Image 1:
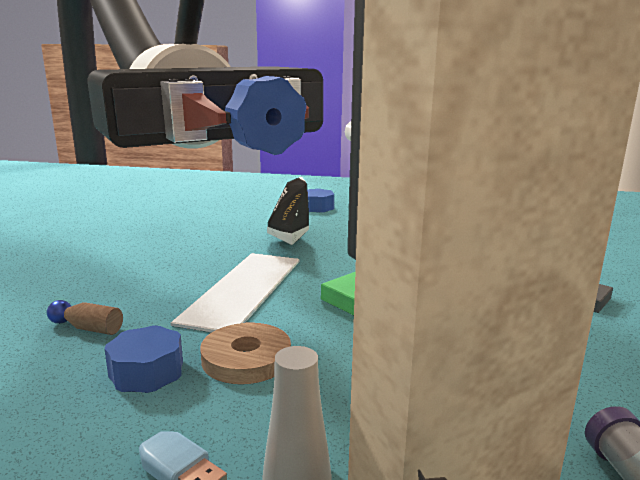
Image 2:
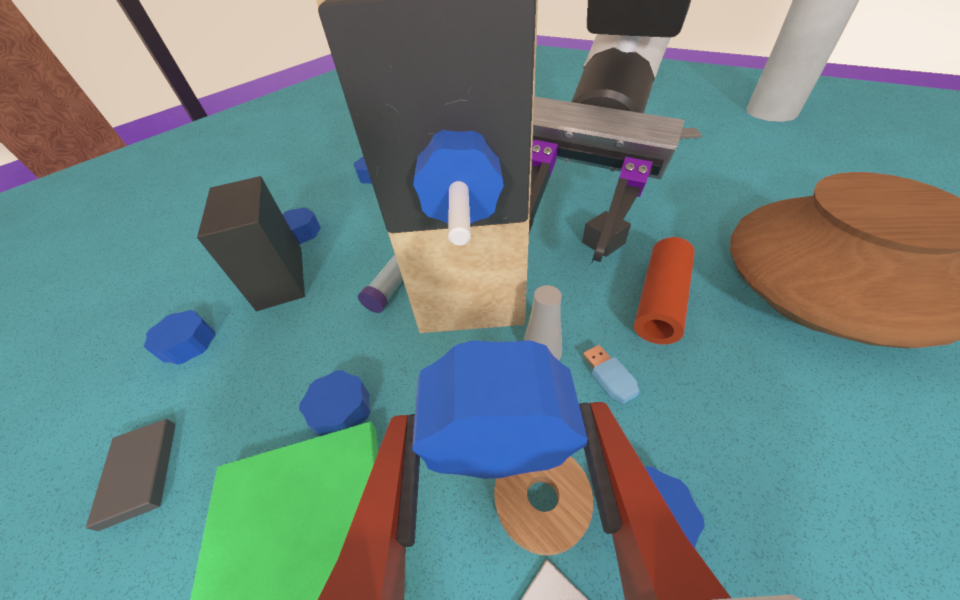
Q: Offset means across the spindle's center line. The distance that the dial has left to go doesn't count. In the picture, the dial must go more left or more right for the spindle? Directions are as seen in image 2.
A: More left

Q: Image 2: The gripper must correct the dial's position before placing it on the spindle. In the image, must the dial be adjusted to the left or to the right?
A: To the left

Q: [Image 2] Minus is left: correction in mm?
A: -7.5 mm
